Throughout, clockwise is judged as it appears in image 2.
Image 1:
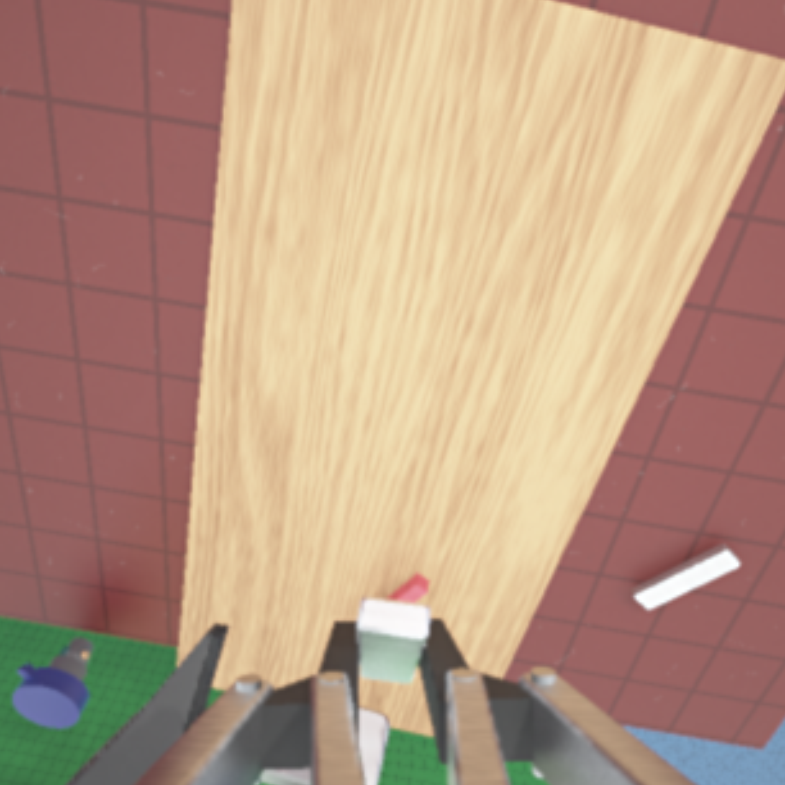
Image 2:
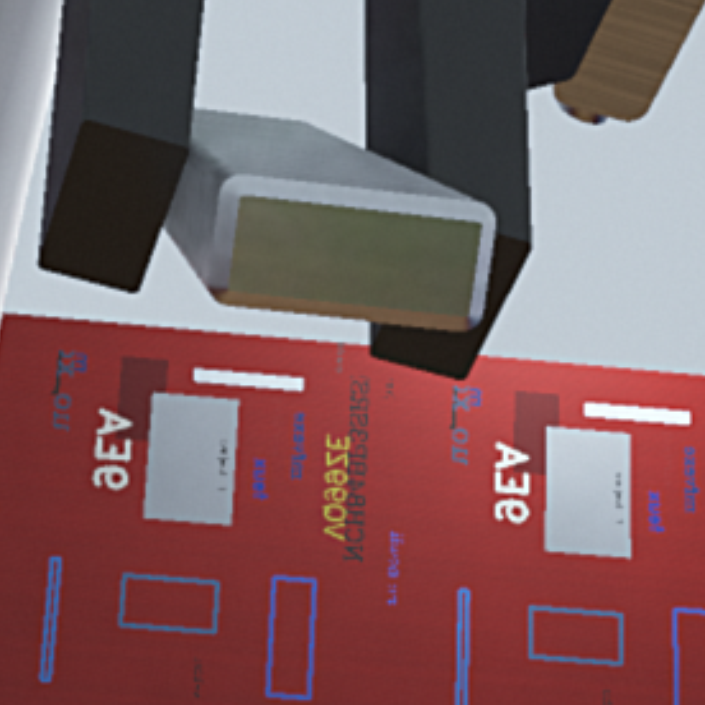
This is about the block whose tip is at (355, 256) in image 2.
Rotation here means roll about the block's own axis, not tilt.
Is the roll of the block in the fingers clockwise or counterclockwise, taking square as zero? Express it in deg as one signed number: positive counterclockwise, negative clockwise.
9
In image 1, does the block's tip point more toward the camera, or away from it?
away
